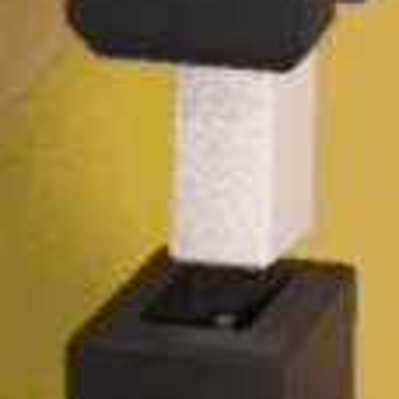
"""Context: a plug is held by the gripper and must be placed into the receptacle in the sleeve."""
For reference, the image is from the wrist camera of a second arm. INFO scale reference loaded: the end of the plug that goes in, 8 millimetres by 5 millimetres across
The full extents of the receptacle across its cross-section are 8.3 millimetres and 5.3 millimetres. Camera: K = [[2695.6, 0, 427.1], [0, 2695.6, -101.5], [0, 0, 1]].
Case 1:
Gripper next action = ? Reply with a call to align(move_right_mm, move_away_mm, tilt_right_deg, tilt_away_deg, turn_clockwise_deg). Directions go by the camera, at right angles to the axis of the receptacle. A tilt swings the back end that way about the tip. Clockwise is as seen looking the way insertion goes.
align(-1.2, -4.2, -1, -5, 0)
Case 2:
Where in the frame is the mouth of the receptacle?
(216, 296)
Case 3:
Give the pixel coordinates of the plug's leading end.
(241, 246)
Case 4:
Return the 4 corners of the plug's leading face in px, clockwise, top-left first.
(166, 261), (216, 223), (313, 231), (268, 270)
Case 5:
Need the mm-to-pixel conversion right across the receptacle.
21.5
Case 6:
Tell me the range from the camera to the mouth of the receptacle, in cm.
12.7 cm
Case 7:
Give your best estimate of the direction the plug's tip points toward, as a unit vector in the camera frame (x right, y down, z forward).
[-0.03, 0.99, 0.12]
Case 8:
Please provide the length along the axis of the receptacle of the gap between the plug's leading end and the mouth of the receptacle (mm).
1.0
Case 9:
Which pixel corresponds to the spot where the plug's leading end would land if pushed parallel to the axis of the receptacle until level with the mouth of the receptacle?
(241, 265)
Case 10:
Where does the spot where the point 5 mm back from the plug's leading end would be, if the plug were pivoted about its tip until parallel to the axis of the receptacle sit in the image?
(242, 146)
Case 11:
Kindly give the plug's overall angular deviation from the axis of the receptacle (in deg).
5
